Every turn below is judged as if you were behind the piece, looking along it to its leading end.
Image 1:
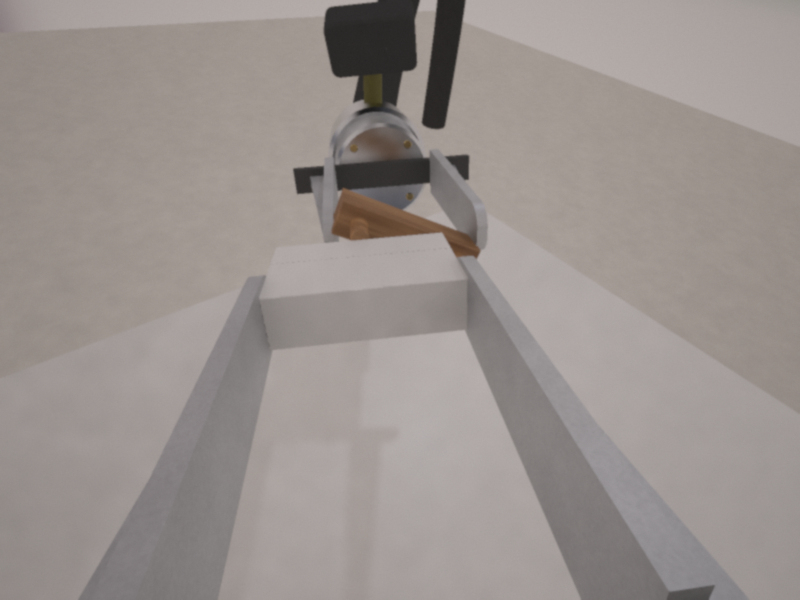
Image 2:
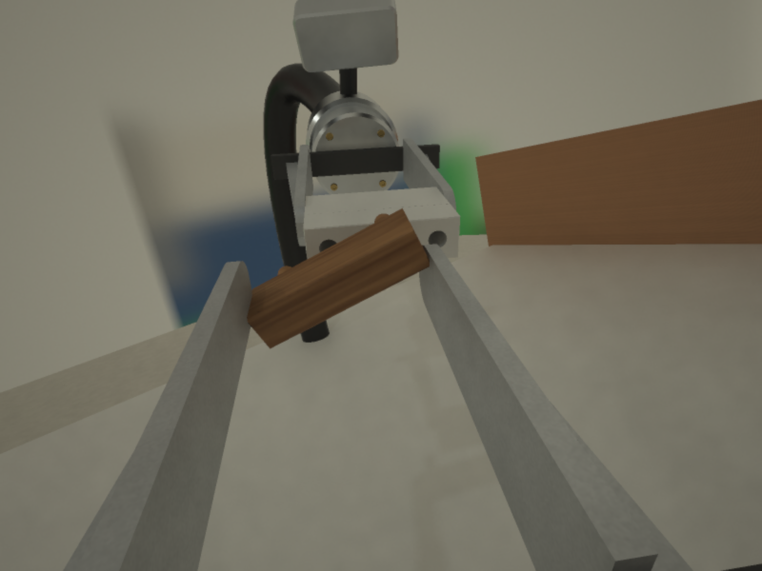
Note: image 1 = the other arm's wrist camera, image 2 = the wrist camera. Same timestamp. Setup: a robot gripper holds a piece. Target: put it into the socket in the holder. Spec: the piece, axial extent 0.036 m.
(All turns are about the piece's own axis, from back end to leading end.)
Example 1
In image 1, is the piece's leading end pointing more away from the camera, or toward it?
toward
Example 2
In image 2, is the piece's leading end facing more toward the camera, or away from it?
away
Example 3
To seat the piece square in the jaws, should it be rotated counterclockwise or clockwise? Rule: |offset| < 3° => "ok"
clockwise
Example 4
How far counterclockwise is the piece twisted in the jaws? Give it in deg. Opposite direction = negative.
25
